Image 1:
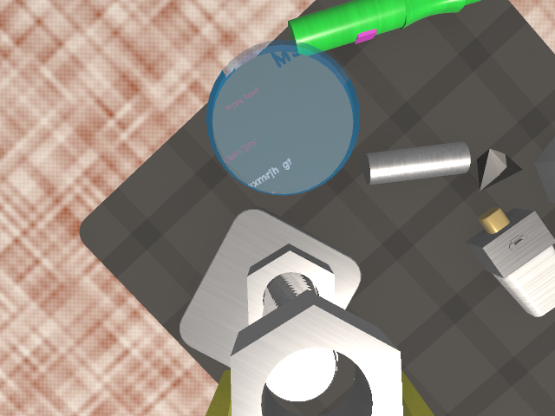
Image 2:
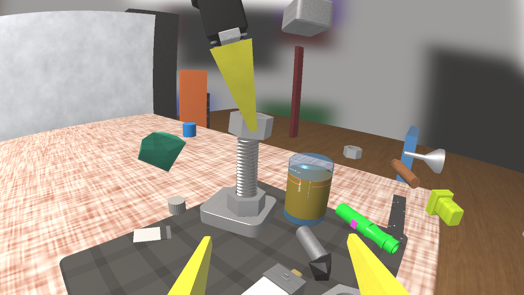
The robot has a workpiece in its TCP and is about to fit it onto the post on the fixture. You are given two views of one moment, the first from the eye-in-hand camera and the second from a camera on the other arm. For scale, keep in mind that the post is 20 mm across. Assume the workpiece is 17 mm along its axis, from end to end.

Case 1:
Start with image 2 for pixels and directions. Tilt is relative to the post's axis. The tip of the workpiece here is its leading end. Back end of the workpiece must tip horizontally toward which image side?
Left

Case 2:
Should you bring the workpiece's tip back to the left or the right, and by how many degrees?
The right, 6°

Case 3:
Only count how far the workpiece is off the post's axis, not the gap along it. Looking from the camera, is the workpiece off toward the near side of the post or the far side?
Near side

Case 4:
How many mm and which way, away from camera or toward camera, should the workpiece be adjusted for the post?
2.4 mm away from the camera.

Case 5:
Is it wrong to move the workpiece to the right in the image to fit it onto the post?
Yes

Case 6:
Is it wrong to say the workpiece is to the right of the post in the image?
No
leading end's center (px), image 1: (309, 370)
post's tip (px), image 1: (297, 365)
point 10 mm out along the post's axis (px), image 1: (299, 386)
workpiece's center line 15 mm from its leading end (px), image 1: (315, 399)
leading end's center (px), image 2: (249, 134)
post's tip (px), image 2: (248, 138)
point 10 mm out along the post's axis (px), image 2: (248, 127)
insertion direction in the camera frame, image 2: [-0.05, 0.95, 0.29]
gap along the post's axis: 4.5 mm
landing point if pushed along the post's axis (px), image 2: (249, 139)
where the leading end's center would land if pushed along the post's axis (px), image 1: (308, 361)

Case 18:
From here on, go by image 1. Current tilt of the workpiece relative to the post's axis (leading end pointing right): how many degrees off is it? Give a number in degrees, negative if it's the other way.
-1
